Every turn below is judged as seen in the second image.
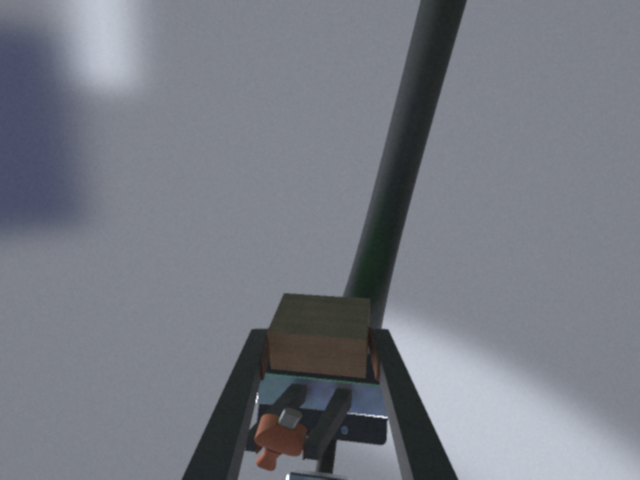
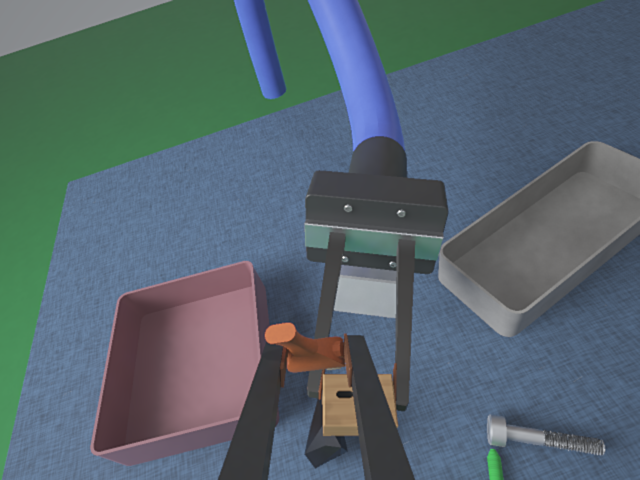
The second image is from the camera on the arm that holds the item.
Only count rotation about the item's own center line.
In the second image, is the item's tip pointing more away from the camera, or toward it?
Away
